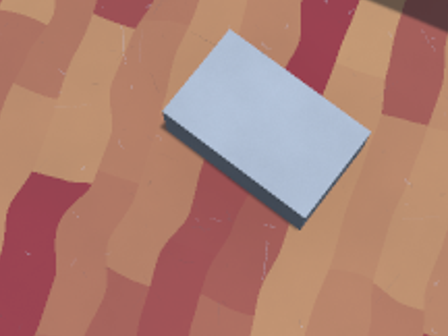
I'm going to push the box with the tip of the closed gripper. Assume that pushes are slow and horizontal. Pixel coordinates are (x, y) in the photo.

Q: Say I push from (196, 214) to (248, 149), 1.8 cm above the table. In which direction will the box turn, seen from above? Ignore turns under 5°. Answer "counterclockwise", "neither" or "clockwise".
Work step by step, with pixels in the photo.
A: In the photo, it goes mostly up.
The center of mass is at (265, 131).
The push's line passes through the center of mass.
Pushing up, through the center of mass, slides it with almost no turn.
Answer: neither
